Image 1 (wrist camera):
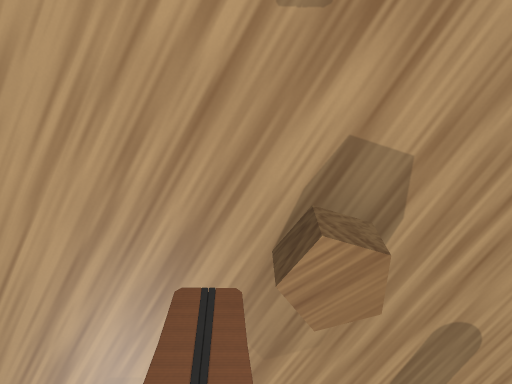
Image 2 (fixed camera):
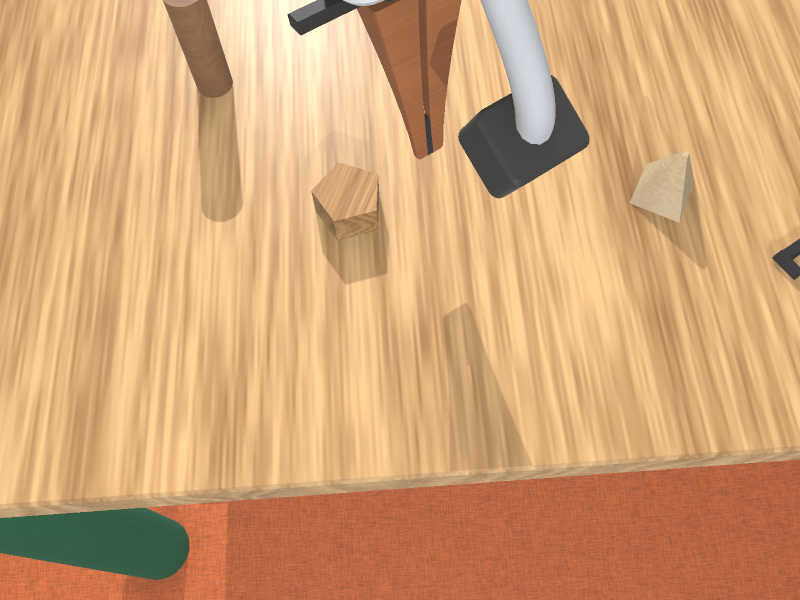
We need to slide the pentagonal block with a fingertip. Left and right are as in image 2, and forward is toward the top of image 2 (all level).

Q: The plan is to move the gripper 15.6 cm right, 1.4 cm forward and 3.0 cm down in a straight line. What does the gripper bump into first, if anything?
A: The pyramid
